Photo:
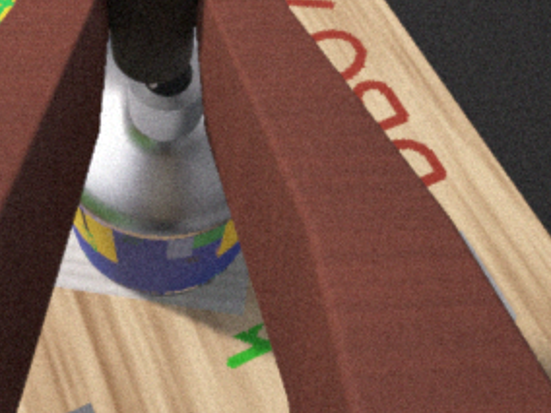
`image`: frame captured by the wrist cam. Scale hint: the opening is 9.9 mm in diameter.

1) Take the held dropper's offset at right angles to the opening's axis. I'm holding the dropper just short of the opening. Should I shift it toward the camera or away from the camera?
I should shift it away from the camera.
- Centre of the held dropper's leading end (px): (152, 84)
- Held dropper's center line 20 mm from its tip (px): (152, 38)
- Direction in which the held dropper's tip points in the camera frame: [-0.10, 0.47, 0.87]
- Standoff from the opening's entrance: 0.2 mm
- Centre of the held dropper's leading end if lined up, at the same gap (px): (167, 73)
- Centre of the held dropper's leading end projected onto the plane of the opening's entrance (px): (152, 84)
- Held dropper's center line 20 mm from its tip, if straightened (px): (152, 38)
